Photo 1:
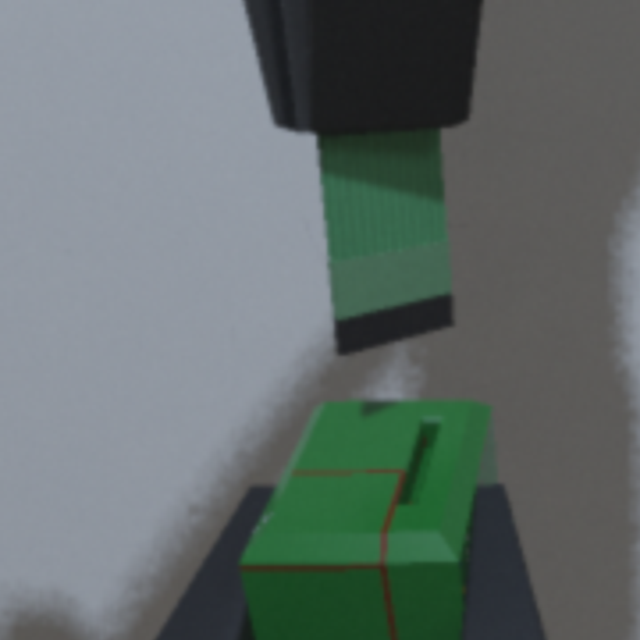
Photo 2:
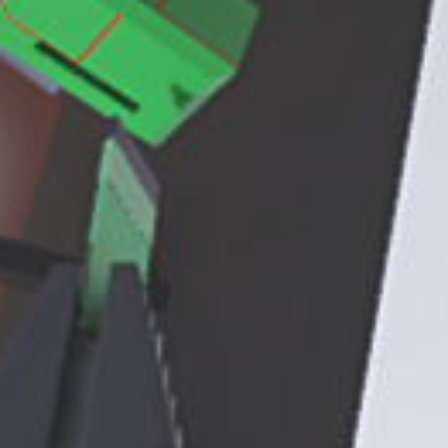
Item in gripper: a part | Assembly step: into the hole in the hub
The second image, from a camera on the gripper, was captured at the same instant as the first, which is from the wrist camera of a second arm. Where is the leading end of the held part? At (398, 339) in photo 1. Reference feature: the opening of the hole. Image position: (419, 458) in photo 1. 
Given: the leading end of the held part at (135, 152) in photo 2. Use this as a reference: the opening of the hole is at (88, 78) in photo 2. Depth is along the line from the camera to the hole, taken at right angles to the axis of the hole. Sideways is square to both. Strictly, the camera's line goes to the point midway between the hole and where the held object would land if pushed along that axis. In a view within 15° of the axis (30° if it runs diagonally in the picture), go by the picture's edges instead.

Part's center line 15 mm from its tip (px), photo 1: (387, 204)
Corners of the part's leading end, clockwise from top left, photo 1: (336, 354), (448, 324), (454, 325), (342, 356)
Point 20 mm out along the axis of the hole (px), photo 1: (399, 288)
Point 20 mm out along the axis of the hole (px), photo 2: (34, 182)
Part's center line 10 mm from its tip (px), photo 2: (126, 214)
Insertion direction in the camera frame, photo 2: [0.14, -0.66, 0.73]
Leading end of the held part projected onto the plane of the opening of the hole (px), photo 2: (156, 105)
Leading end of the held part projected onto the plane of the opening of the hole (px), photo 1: (407, 413)

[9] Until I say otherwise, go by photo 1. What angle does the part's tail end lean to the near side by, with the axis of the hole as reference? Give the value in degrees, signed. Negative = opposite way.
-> -12

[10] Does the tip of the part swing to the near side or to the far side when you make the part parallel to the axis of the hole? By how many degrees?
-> 12° to the far side

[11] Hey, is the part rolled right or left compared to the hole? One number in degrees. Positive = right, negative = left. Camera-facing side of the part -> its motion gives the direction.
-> -40

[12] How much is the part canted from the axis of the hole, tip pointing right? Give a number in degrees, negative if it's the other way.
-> -2

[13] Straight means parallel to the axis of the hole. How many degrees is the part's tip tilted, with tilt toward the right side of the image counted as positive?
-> -2°

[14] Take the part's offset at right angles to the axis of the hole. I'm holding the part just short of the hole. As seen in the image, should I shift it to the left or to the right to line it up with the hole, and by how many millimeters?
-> To the right, 0.7 mm

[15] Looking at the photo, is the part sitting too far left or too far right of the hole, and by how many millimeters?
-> Too far left, 0.7 mm

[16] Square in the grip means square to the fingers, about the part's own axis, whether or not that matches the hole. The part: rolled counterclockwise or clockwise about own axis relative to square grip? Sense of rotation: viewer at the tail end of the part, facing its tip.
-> Counterclockwise

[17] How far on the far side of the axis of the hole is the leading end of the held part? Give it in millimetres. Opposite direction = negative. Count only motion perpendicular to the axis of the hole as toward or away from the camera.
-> 9.8
